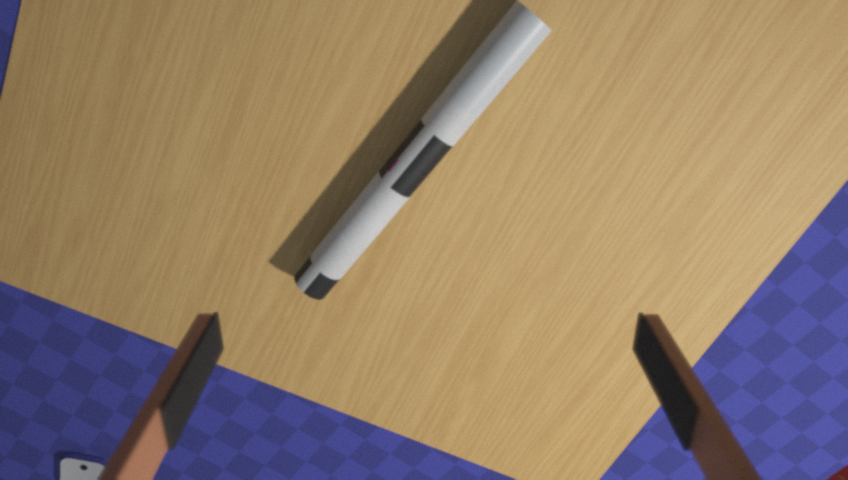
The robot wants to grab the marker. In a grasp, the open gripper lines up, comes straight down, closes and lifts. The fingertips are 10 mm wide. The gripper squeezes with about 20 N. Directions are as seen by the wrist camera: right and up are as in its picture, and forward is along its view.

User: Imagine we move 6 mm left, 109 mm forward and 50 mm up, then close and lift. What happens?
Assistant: It's held firmly, and lifts cleanly.

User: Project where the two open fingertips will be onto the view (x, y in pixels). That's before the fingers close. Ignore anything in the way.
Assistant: (294, 164) and (525, 164)

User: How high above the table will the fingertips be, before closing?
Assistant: 6 mm
